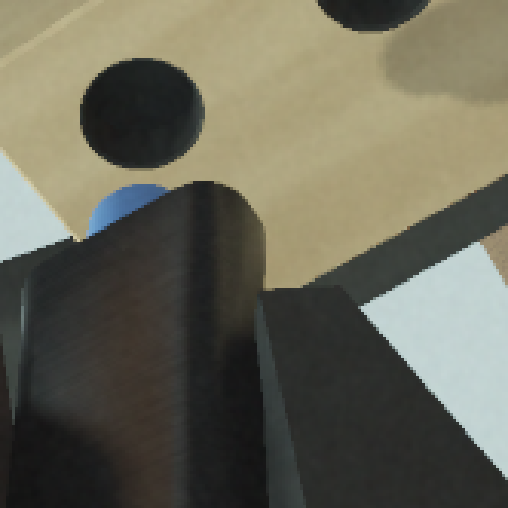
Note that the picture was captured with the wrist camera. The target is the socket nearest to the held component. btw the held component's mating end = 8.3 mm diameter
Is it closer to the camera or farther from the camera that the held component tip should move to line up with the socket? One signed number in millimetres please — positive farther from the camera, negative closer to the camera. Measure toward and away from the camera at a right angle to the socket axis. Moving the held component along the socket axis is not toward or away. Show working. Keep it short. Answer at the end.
Tip at (144, 223), socket at (141, 115)
Gap along the axis ≈ 12.9 mm
Pushed straight in, it lands at (138, 136)
Its miss has a component of 20.0 px farther from the camera
Scale that way ≈ 11.0 px/mm
Offset = 20.0 / 11.0 = 1.8 mm
So: -1.8
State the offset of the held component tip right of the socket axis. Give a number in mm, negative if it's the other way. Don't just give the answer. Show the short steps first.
Tip at (144, 223), socket at (141, 115)
Gap along the axis ≈ 12.9 mm
Pushed straight in, it lands at (138, 136)
Its miss has a component of 5.0 px left
Scale that way ≈ 12.39 px/mm
Offset = 5.0 / 12.39 = 0.4 mm
So: -0.4
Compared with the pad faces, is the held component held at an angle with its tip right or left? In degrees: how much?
right, 4 degrees
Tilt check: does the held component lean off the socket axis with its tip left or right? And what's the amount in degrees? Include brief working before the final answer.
Tip at (144, 223)
20 mm back along its center line: (137, 396)
If it were straight, that would be at (157, 396)
The difference has a component of 19.9 px left
At about 15.77 px/mm, that's 19.9 / 15.77 = 1.3 mm
Its tail end leans asin(1.3 / 20) = 4° that way, so its tip points right
So: right, 4 degrees
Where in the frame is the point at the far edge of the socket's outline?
(145, 166)
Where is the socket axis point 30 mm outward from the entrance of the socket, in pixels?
(159, 344)
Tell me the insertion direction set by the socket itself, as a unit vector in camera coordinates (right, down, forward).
[-0.04, -0.64, 0.77]
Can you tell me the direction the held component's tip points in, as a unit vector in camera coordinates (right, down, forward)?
[0.02, -0.64, 0.77]
